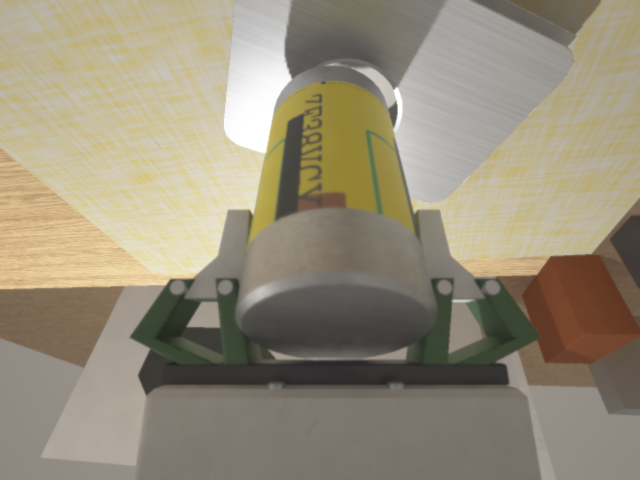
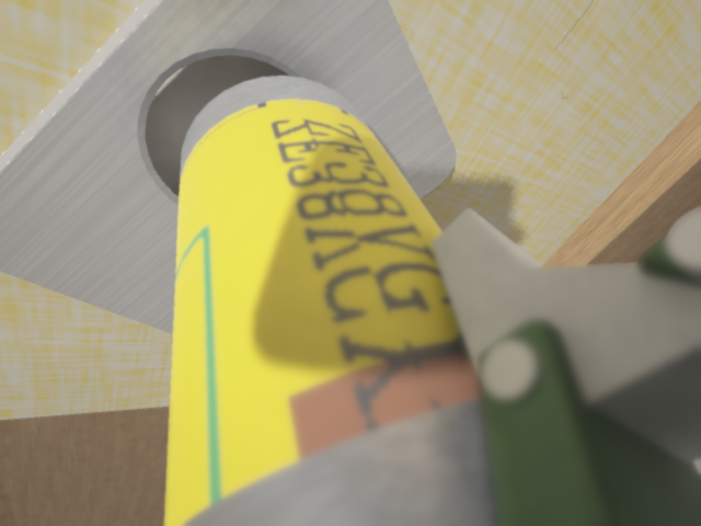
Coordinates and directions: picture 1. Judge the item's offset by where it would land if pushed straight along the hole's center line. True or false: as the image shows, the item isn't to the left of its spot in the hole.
False
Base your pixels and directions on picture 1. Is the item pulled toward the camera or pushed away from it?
pulled
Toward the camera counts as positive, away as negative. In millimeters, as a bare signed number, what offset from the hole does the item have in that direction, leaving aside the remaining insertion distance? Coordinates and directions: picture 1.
8.0
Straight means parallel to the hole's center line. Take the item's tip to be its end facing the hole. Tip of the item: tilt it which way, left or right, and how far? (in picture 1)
4° to the right
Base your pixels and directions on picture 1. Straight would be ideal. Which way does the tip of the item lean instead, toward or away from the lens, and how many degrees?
Away from the lens, 2°
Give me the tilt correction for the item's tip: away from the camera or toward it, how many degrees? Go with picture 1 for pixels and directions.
Toward the camera, 2°
